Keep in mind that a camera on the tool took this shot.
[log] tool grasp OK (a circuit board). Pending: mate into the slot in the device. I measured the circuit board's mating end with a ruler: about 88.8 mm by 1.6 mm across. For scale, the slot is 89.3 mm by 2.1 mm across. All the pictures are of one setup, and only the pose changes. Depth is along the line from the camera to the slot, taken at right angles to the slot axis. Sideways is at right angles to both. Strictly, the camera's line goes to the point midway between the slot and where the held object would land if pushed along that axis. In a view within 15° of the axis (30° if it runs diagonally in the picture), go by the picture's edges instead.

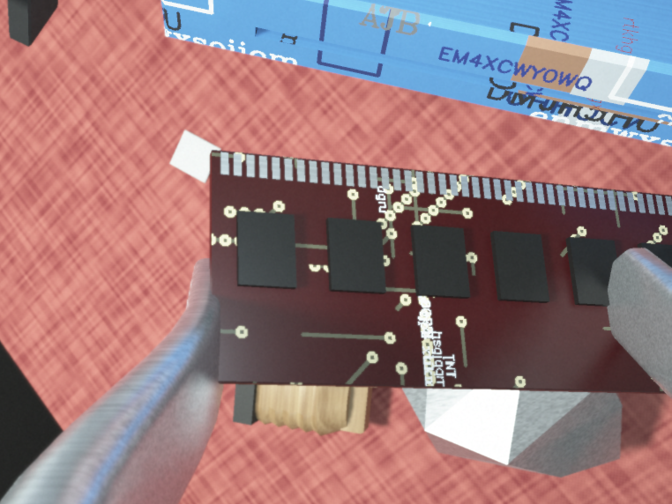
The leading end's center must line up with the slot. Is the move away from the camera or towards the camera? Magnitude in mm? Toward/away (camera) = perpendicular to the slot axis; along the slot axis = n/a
6 mm towards
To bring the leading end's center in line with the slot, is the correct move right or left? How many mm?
3 mm right
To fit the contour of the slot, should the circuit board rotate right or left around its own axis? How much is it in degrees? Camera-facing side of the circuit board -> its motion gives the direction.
16° left
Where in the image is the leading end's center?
[474, 177]
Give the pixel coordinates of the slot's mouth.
[512, 86]

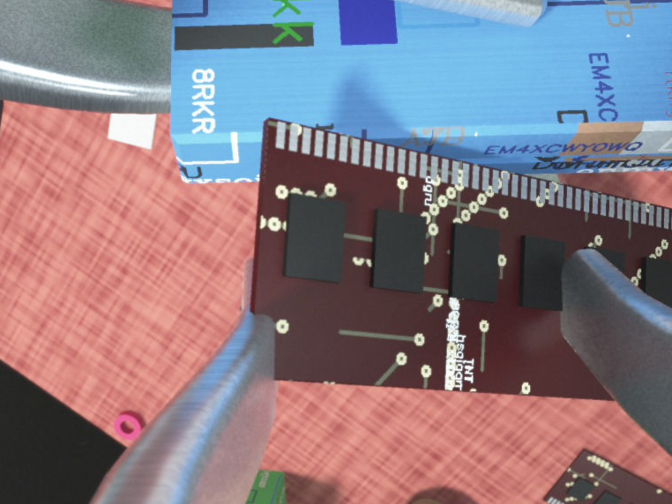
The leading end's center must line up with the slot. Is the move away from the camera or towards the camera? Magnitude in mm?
4 mm away
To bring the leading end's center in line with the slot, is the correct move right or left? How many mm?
7 mm right
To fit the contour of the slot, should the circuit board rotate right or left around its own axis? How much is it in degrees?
27° left
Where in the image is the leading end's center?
[513, 173]
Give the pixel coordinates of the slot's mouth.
[559, 159]

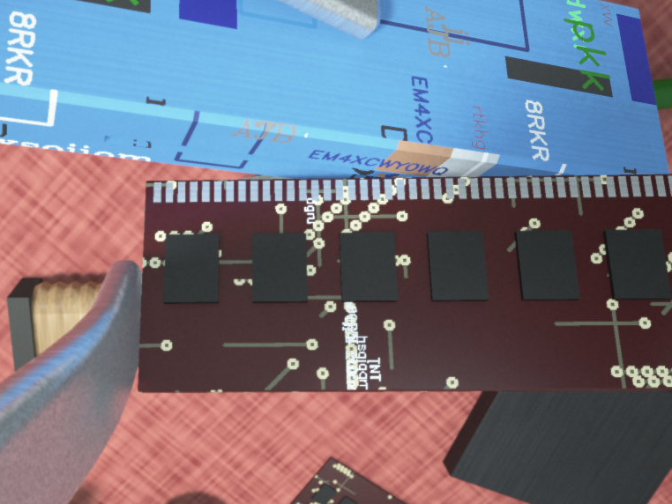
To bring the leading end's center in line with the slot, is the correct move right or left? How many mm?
6 mm left
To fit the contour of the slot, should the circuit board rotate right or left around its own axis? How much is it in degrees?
19° right
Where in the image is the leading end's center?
[413, 178]
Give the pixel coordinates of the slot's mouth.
[374, 173]

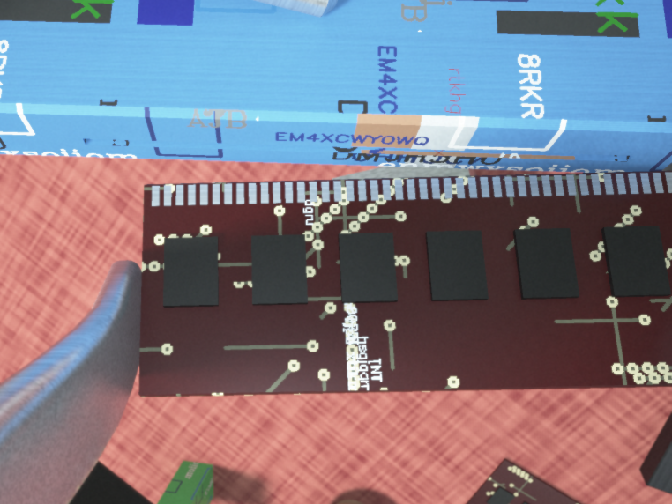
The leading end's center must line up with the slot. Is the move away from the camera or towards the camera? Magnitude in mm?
4 mm towards
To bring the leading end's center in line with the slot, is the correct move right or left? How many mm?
9 mm left
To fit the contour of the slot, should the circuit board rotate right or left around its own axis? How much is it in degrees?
1° right
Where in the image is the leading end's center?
[411, 178]
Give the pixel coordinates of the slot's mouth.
[354, 150]

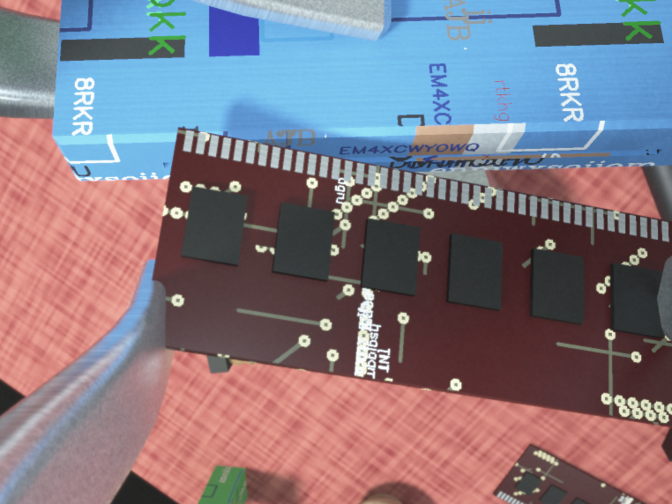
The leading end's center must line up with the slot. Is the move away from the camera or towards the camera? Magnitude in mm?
8 mm away
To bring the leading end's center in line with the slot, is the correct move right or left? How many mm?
5 mm left
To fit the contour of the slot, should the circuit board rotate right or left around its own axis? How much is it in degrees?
11° left
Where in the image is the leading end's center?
[443, 179]
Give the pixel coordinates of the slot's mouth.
[410, 158]

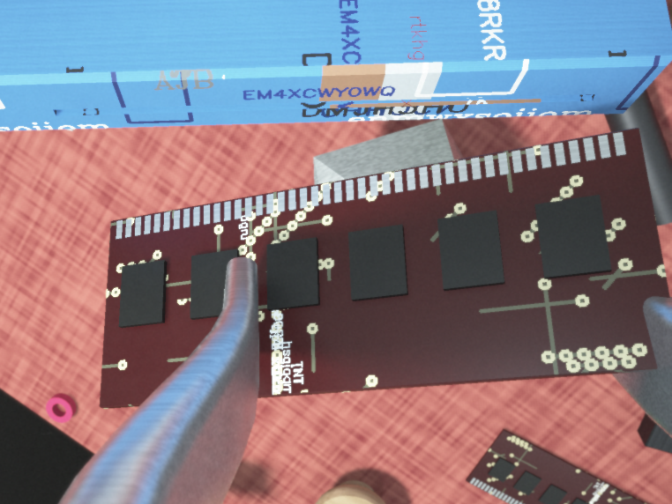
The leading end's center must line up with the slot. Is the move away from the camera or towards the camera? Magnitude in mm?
5 mm towards
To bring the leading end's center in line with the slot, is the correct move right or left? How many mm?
2 mm left
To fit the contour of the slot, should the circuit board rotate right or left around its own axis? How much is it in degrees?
21° right
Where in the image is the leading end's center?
[341, 181]
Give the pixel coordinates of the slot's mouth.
[322, 105]

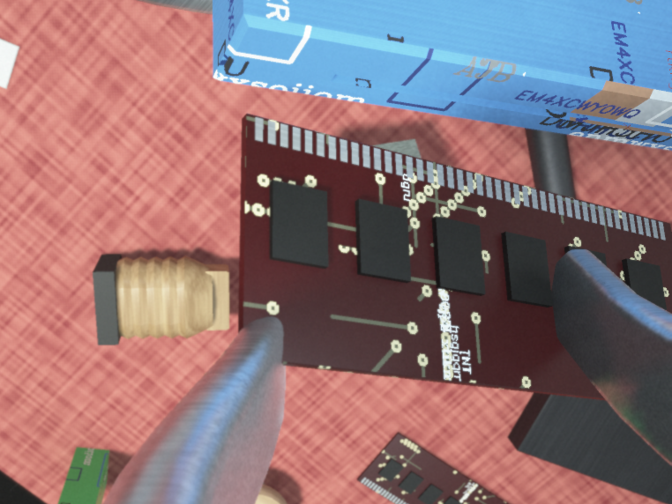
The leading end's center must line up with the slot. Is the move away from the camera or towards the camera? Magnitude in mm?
9 mm away
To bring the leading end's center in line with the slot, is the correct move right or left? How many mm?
14 mm right
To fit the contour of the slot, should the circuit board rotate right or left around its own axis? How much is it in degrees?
8° left
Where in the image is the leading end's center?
[486, 177]
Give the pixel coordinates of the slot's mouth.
[568, 116]

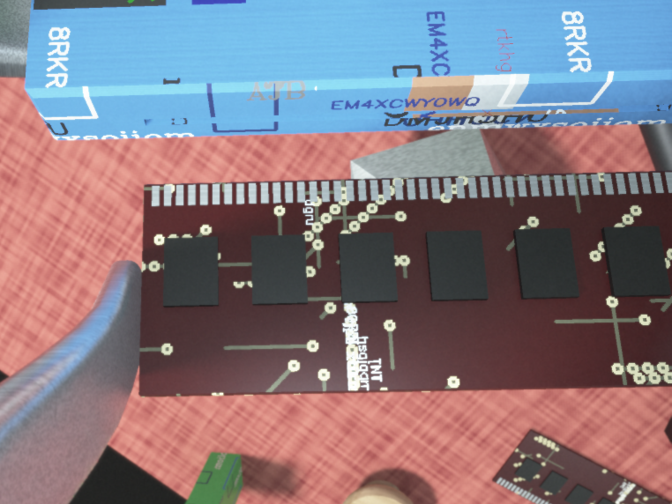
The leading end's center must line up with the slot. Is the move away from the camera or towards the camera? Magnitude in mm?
0 mm
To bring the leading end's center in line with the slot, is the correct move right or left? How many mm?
0 mm
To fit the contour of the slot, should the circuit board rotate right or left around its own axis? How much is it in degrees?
0°
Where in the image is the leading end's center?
[411, 178]
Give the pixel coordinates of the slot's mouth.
[406, 115]
